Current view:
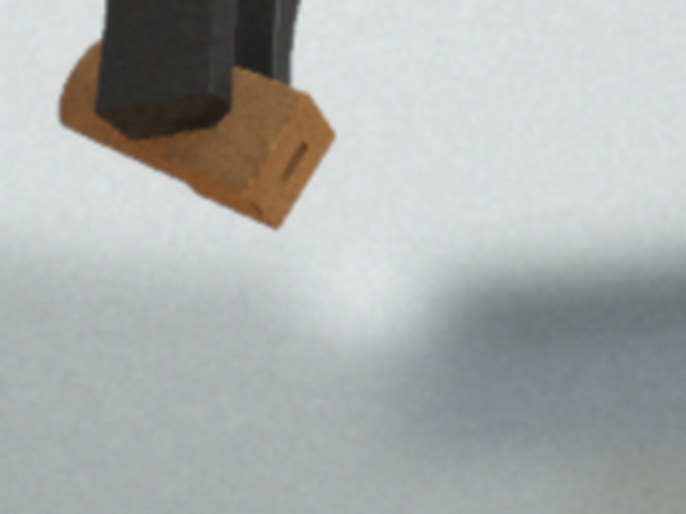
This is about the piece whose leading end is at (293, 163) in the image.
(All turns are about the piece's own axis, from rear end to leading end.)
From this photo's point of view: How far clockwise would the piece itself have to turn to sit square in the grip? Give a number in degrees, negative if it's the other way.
-8
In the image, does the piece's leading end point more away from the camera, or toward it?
toward
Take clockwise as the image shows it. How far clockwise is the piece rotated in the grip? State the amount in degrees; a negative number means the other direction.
8
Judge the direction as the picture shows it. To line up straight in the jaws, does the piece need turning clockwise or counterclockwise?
counterclockwise
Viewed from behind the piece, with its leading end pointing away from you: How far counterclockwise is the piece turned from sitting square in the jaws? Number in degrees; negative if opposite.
8
